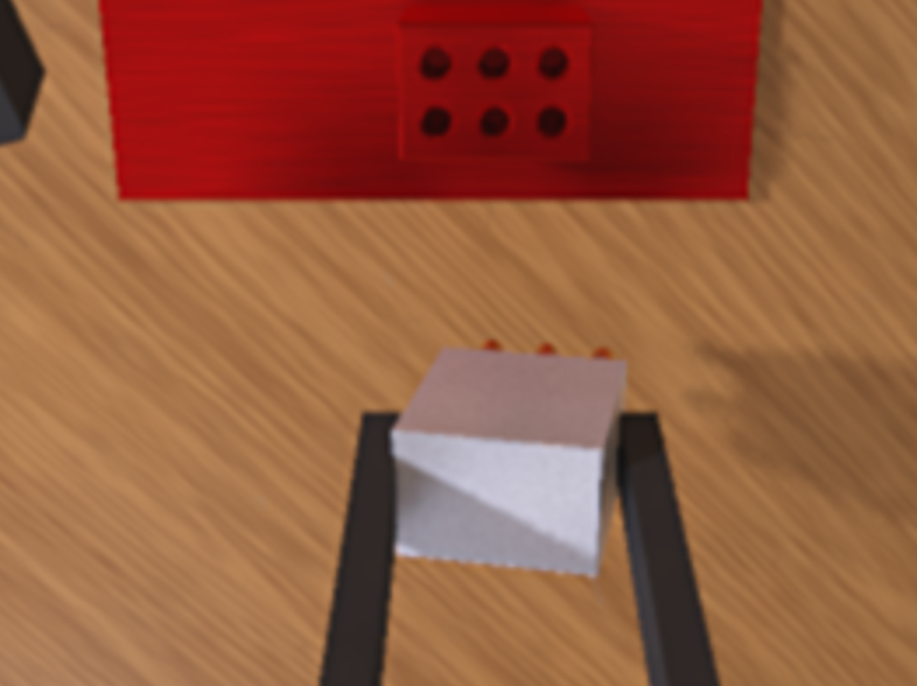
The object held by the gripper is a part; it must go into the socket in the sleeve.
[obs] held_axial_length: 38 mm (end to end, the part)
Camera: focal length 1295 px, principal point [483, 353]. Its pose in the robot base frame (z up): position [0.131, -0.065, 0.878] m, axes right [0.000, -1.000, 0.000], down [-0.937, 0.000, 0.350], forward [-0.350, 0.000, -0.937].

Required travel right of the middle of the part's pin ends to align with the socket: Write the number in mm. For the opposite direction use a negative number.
-3.0
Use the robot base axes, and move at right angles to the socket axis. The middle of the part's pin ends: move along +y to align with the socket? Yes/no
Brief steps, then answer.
Move right ≈ -3.0 mm, along [0.11, -0.99, 0.00]
Move farther from the camera ≈ -41.1 mm, along [-0.99, -0.11, 0.00]
y: -3.0 × -0.99 + -41.1 × -0.11 = 7.5 mm
Answer: Yes
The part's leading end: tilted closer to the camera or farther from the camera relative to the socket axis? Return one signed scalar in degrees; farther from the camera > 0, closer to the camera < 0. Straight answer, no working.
-1
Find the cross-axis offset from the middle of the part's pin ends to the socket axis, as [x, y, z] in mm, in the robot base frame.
[40.5, 7.5, 0.0]
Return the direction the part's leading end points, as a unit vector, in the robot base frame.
[0.04, -0.20, -0.98]
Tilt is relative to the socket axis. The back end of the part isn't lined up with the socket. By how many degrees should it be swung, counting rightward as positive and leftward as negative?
+12°
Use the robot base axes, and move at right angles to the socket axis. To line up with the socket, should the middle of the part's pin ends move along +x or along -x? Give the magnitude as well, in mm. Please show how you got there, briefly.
Move right ≈ -3.0 mm, along [0.11, -0.99, 0.00]
Move farther from the camera ≈ -41.1 mm, along [-0.99, -0.11, 0.00]
x: -3.0 × 0.11 + -41.1 × -0.99 = 40.4 mm
Answer: +x, 40.4 mm
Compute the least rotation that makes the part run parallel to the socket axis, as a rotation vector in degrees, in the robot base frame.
[12, 2, 0]
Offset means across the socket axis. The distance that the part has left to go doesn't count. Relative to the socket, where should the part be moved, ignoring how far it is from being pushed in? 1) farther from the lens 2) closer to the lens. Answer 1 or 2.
2
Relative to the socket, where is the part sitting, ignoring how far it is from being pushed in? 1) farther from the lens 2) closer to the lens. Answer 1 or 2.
1
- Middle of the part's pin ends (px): [546, 378]
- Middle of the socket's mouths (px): [495, 93]
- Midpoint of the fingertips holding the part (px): [509, 441]
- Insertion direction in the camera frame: [0.00, -0.35, 0.94]
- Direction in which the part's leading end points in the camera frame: [0.20, -0.38, 0.90]
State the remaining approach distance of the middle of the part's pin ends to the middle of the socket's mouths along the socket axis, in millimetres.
Can't tell exactly from nearly end-on: probably 0 to 18 mm. A side view would settle it.
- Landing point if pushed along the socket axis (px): [545, 369]
